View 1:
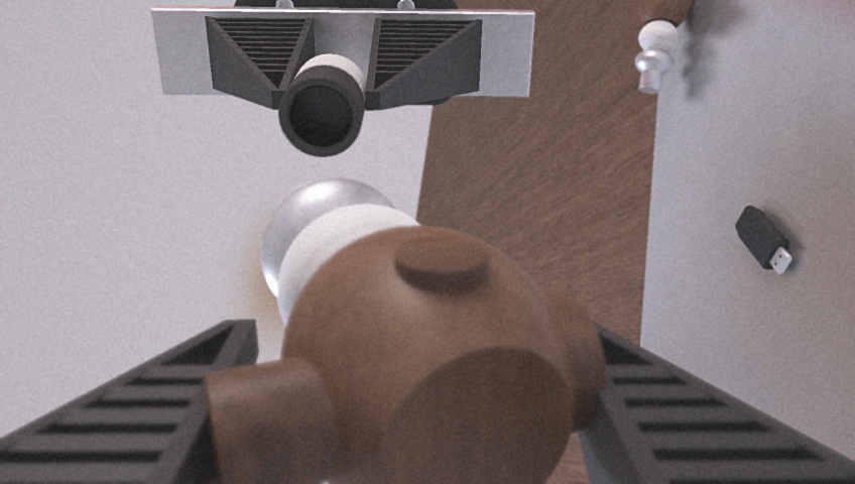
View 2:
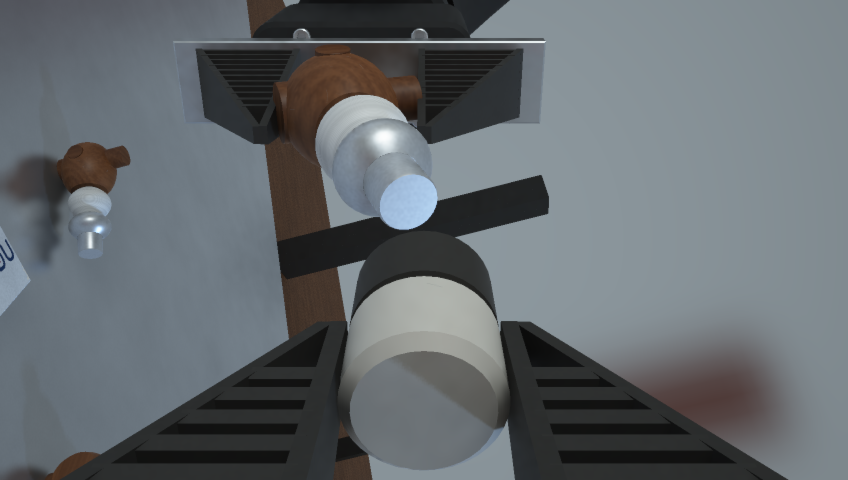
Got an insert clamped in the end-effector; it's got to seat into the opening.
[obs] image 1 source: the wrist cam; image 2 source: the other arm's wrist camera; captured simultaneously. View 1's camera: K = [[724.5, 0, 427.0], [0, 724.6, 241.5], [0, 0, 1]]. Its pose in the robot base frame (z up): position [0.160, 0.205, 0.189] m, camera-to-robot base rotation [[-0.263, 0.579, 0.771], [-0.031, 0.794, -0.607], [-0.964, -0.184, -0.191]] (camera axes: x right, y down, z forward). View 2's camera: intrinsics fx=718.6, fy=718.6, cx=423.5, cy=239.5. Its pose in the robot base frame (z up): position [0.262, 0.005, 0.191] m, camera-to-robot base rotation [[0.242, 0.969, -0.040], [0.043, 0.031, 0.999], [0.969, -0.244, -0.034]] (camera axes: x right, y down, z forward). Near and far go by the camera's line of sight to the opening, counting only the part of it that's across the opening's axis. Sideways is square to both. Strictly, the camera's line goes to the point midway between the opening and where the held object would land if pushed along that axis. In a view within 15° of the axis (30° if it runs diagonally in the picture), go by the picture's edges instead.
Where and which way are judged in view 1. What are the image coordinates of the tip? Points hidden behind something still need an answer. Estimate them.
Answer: (310, 216)
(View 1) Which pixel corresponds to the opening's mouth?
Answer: (320, 118)
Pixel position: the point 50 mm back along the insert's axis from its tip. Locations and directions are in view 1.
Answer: (426, 372)
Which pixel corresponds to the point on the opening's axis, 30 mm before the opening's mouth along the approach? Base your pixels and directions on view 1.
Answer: (299, 167)
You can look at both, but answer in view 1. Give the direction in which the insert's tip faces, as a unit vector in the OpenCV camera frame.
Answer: [-0.37, -0.33, 0.87]
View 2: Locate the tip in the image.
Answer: (408, 202)
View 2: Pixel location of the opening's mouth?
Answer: (424, 290)
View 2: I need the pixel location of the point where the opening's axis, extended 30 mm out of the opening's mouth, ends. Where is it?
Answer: (424, 200)
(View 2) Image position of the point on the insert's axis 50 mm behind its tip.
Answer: (339, 110)
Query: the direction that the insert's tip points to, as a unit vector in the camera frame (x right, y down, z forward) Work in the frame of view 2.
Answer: [0.35, 0.48, -0.81]
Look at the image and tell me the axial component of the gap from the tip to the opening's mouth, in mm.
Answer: 40 mm
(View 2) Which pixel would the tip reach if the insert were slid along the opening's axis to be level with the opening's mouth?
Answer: (403, 321)
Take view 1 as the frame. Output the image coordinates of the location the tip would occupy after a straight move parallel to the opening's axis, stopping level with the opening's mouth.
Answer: (334, 139)
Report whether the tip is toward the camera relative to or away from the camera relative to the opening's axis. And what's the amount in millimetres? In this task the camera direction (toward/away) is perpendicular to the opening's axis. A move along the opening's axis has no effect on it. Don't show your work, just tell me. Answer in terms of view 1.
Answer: Away, 3 mm
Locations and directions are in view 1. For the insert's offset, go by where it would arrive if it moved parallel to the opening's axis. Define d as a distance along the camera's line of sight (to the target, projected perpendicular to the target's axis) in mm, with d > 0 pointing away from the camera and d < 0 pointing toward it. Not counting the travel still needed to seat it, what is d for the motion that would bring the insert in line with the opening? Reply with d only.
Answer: -3
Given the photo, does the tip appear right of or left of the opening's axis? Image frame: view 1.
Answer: Right
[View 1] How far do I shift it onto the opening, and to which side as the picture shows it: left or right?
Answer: 4 mm to the left
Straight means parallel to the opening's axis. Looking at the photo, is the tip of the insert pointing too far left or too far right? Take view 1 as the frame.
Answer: It's pointing too far left.
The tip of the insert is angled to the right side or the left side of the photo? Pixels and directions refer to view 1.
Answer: It is angled to the left side.
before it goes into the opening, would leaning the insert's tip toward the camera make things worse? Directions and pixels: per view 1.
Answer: no
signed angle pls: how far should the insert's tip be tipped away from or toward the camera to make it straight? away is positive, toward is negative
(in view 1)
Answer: -12°
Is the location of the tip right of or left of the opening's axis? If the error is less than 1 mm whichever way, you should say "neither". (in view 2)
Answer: Left
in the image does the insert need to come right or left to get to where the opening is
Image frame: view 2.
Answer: right
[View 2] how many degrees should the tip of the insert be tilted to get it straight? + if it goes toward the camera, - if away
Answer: +4°
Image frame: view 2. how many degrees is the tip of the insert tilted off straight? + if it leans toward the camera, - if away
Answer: -4°
